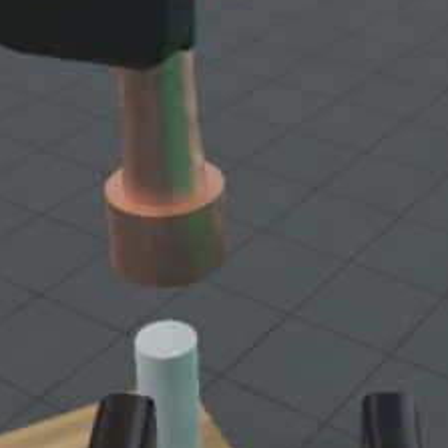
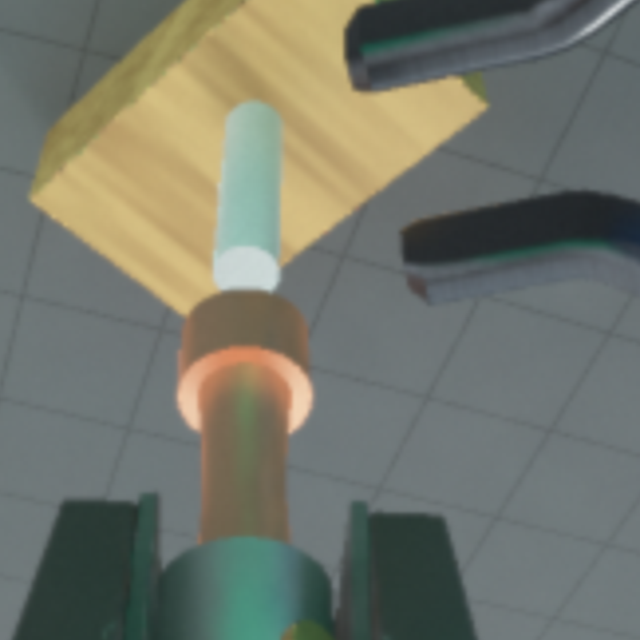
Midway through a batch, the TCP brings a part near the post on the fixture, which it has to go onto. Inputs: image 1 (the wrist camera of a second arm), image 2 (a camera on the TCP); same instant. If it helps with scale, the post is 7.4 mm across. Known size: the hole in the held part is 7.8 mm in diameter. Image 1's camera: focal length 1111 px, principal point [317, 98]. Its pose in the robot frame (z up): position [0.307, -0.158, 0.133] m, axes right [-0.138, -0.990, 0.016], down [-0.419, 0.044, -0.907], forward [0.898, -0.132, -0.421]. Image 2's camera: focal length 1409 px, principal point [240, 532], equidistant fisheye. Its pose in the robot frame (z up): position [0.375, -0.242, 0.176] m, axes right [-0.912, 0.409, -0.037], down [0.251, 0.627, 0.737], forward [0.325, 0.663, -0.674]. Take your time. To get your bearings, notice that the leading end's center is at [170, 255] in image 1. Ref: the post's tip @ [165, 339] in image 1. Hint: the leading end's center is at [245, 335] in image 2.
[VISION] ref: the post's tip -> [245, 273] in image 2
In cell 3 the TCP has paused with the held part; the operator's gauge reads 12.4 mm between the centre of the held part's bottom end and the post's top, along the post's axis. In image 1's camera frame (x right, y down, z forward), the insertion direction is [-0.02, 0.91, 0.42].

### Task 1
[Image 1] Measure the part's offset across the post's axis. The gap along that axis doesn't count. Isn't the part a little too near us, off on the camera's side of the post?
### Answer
Yes
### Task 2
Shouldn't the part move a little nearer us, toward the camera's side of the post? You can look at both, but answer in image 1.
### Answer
No
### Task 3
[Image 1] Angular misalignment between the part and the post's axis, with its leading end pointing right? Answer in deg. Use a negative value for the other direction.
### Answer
+1
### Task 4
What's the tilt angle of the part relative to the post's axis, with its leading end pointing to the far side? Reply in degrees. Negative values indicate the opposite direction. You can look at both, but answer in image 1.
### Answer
+1
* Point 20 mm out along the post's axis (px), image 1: [158, 195]
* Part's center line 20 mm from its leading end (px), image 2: [244, 473]
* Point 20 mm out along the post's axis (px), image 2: [238, 393]
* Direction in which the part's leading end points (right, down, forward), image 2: [0.00, -0.75, 0.67]
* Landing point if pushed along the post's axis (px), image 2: [248, 264]
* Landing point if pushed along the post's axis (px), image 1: [174, 342]
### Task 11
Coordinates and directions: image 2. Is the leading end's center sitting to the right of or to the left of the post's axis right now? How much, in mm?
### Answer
0 mm
